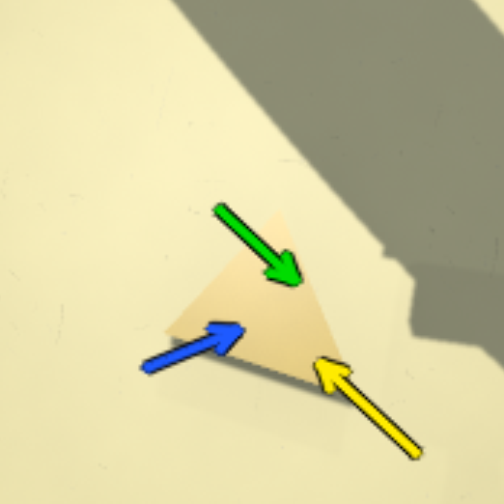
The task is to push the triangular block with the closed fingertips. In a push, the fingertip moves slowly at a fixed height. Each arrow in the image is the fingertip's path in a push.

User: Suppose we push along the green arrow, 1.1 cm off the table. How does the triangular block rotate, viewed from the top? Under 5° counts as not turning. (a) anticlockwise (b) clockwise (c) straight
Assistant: b
